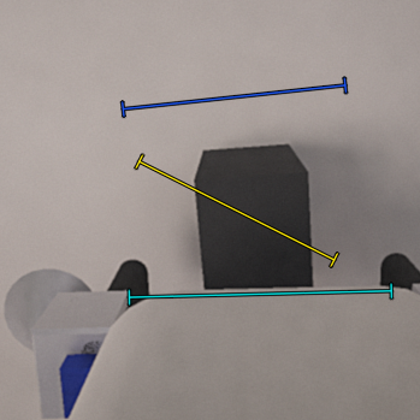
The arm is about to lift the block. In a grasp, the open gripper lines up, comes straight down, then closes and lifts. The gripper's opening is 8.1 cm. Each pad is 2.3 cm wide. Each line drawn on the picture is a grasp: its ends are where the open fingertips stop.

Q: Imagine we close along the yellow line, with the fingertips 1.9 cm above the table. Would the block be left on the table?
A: No.
